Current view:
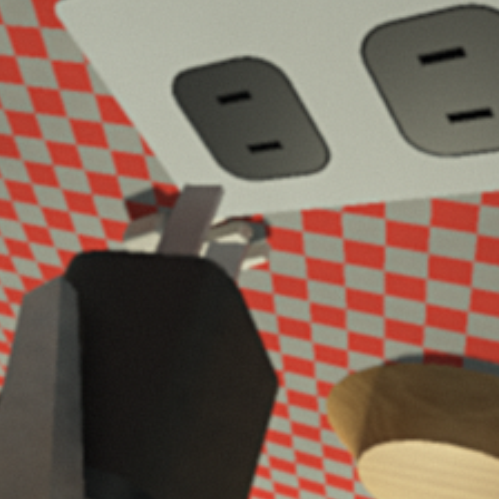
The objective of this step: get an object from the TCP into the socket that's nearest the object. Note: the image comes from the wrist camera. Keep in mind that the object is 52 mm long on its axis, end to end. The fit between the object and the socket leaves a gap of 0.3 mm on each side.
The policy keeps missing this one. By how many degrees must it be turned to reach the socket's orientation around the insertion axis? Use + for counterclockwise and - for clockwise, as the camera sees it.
10°
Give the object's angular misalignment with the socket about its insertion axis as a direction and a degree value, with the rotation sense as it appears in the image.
clockwise 10 deg
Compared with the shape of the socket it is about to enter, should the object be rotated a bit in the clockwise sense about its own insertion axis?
No
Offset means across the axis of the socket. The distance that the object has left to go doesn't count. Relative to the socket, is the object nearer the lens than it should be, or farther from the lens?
Nearer
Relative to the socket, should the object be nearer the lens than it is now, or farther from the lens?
Farther
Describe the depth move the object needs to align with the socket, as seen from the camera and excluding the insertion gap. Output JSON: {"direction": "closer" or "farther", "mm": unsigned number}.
{"direction": "farther", "mm": 6.9}
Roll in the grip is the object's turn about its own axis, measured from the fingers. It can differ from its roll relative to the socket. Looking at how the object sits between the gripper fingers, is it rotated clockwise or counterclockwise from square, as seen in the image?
Clockwise
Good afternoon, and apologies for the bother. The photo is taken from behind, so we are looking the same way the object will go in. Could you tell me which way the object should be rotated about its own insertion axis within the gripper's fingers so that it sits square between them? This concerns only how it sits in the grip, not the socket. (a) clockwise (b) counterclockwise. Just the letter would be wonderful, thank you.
b
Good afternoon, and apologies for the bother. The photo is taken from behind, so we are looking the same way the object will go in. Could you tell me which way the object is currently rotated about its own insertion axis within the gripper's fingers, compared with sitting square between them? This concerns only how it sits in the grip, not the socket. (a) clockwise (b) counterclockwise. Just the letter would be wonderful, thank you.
a
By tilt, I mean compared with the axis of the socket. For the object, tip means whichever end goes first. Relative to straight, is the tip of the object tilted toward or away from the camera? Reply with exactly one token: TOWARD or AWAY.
AWAY
